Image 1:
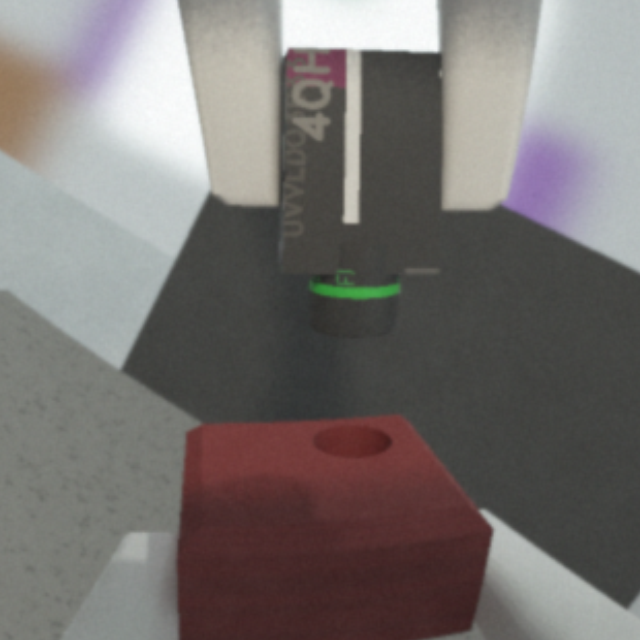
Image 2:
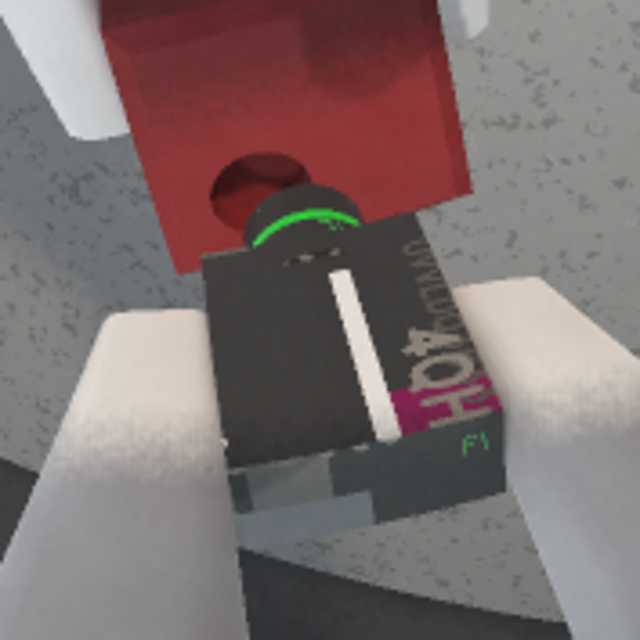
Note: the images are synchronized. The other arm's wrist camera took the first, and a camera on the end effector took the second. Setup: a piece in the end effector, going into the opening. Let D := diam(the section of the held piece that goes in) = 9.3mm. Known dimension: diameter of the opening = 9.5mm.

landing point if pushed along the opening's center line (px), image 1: (344, 466)

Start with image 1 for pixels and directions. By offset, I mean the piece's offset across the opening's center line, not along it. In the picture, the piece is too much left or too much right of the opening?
Too much left

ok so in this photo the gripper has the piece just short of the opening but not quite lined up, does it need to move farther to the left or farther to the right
farther to the right
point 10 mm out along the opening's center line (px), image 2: (278, 253)
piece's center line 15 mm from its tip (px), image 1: (358, 182)
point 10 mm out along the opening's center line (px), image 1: (356, 363)
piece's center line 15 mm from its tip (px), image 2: (335, 350)
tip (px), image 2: (302, 229)
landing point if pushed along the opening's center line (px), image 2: (271, 131)

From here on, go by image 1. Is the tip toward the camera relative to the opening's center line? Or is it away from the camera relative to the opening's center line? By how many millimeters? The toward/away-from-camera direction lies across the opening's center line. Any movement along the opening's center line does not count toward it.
7 mm toward

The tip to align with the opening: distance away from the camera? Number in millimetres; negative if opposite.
+7
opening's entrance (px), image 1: (352, 440)
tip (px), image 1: (352, 327)
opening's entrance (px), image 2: (261, 194)
